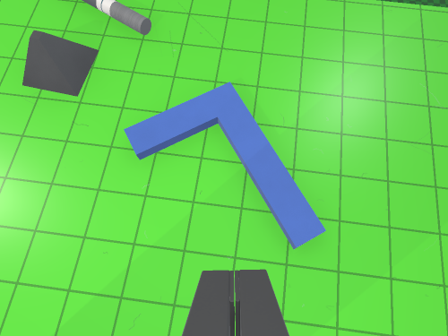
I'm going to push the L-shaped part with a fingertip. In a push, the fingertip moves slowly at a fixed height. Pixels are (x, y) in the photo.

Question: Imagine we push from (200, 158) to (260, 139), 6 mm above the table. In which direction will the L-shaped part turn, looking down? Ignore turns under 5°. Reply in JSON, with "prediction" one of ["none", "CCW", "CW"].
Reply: {"prediction": "none"}
